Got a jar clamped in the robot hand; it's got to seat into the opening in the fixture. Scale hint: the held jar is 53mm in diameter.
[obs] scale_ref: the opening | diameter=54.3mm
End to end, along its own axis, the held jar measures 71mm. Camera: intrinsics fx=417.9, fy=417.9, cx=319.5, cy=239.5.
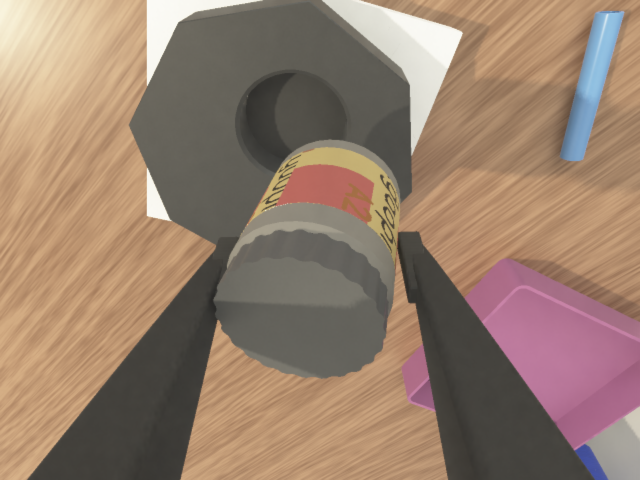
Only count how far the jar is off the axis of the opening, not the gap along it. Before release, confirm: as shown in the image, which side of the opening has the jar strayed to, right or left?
Right
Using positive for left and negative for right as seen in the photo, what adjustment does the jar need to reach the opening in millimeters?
+22 mm
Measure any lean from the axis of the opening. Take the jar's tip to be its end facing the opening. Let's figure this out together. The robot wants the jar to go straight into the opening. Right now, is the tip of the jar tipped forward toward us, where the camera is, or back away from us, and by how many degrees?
Forward toward us, 1.7 degrees.
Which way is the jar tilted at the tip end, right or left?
Right
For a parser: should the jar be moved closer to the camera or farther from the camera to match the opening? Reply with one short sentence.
It should be moved closer to the camera.
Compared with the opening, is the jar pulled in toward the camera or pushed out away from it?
Pushed out
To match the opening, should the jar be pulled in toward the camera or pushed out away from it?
Pulled in
